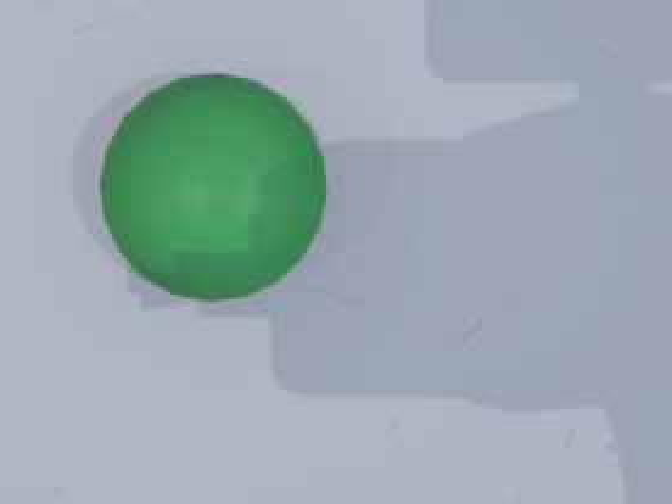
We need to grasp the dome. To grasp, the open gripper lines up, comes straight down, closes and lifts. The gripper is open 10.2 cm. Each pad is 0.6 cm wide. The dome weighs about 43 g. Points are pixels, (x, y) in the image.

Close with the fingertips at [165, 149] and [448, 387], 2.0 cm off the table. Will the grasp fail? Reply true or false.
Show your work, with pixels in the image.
Way in: a finger hits the dome at [163, 152].
Answer: true
